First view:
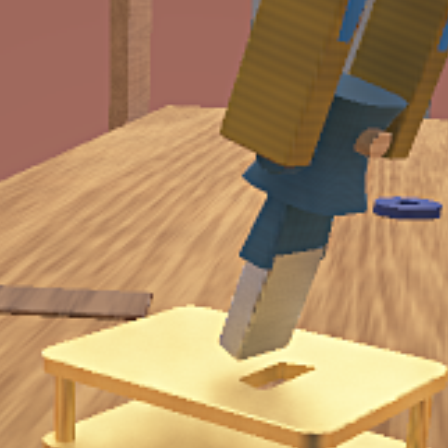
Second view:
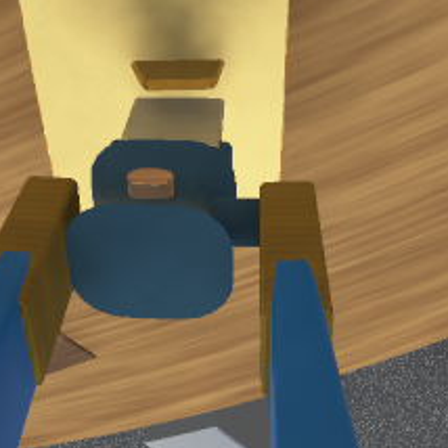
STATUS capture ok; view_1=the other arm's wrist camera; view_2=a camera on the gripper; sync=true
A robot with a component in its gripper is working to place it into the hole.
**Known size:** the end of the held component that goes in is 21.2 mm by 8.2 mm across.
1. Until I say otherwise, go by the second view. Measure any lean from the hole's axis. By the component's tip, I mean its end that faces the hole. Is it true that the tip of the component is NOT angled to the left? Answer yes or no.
yes
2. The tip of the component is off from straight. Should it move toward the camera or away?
toward
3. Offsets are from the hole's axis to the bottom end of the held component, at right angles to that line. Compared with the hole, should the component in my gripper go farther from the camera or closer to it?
It should go closer to the camera.
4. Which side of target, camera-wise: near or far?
Far.
